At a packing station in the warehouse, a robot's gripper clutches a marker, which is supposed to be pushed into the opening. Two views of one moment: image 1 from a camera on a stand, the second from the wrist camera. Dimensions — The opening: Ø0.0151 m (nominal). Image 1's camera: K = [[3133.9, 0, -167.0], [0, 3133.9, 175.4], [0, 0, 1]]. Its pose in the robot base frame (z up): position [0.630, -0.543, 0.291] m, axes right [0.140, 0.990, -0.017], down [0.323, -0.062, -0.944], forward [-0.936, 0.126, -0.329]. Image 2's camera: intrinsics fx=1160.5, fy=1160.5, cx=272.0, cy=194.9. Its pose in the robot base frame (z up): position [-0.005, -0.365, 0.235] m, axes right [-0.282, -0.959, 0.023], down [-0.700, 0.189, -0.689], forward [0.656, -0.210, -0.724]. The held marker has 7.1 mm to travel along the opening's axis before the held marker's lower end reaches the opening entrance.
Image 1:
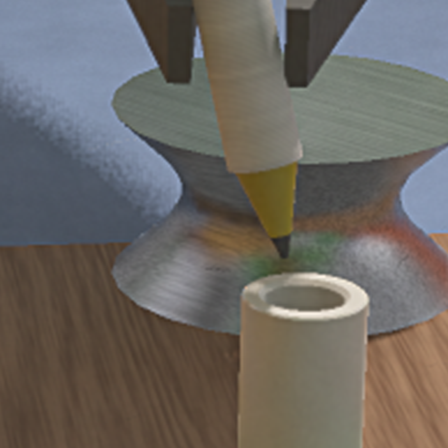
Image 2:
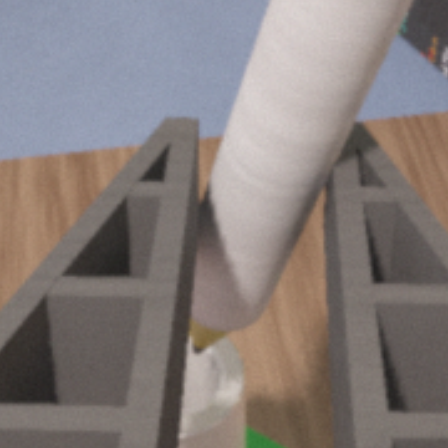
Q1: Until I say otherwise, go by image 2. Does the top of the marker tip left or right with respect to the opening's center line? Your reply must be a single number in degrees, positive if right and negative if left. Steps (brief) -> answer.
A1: Bottom at (196, 351)
50 mm back along its center line: (275, 158)
If it were straight, that would be at (187, 119)
The difference has a component of 84.4 px right
At about 7.88 px/mm, that's 84.4 / 7.88 = 10.7 mm
Its top leans asin(10.7 / 50) = 12° that way, so its bottom points left
Answer: 12

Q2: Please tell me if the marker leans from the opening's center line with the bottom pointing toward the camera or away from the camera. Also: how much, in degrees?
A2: Away, 7°

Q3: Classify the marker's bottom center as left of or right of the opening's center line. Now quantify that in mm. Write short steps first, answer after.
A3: Bottom at (196, 351), opening at (174, 374)
Gap along the axis ≈ 7.1 mm
Pushed straight in, it lands at (198, 376)
Its miss has a component of 23.5 px right
Scale that way ≈ 6.14 px/mm
Offset = 23.5 / 6.14 = 3.8 mm
Answer: Right, 3.8 mm
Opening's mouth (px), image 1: (304, 294)
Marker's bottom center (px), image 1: (285, 258)
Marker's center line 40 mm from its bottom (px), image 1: (242, 50)
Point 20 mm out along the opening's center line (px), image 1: (308, 193)
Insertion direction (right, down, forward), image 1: [0.02, 0.94, 0.33]
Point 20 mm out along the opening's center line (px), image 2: (169, 298)
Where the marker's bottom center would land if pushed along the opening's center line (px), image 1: (283, 293)
